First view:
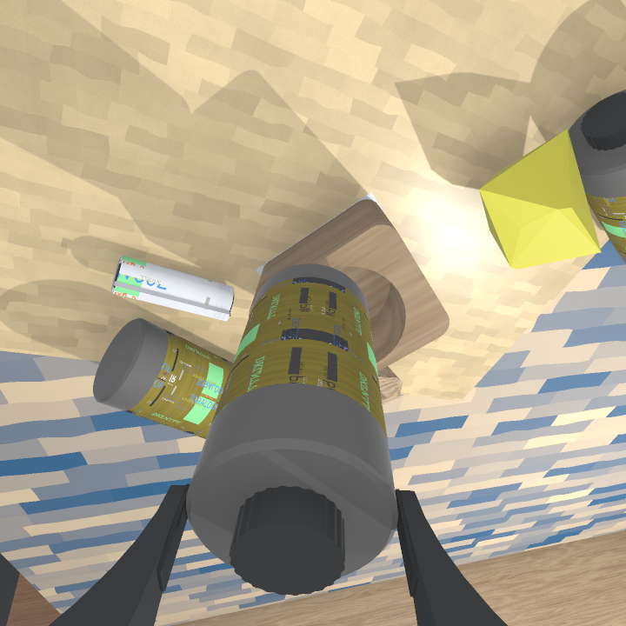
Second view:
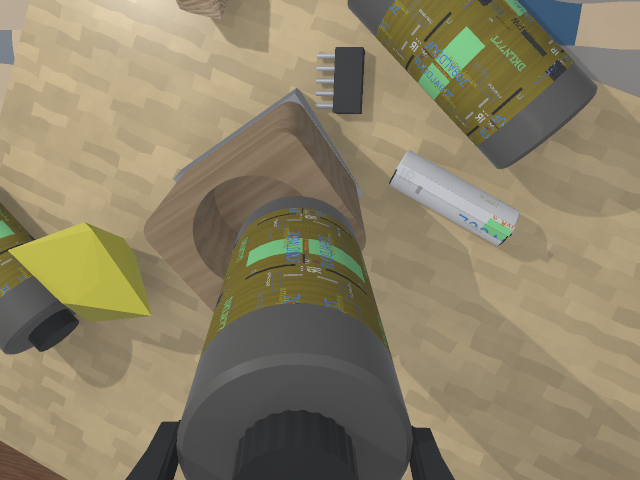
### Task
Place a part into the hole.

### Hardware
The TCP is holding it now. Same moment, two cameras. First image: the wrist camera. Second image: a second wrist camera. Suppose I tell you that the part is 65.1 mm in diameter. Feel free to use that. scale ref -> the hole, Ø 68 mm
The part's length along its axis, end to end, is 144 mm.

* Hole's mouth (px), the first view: (348, 321)
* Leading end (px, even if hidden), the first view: (310, 315)
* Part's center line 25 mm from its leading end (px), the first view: (308, 338)
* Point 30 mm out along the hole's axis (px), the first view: (352, 345)
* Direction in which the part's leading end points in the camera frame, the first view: [0.04, -0.47, 0.88]
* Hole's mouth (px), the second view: (256, 235)
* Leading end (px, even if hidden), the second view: (297, 253)
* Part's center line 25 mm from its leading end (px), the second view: (297, 275)
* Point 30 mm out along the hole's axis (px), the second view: (249, 263)
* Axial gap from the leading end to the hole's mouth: 7.3 mm
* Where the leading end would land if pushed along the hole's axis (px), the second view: (297, 247)
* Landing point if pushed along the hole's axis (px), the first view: (311, 310)
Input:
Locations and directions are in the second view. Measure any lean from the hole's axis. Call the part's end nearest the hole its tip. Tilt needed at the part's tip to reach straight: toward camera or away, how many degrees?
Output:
Toward, 4°
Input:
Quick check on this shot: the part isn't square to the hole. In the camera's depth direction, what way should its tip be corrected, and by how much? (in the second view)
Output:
Toward the camera, 4°
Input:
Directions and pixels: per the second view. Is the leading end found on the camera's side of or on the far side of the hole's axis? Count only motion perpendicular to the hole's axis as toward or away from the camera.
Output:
Far side
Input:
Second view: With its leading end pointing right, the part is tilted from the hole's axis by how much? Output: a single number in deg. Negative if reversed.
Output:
-2
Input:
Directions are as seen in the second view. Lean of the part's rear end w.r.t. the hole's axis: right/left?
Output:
Right
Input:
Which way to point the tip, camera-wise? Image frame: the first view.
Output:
Away from the camera.
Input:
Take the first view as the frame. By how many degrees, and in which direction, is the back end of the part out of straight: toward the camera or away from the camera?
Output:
3°, away from the camera
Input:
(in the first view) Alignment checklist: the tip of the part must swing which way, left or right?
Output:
left
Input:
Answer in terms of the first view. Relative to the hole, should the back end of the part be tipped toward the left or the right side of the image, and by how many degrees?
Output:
Toward the right side, 3 degrees
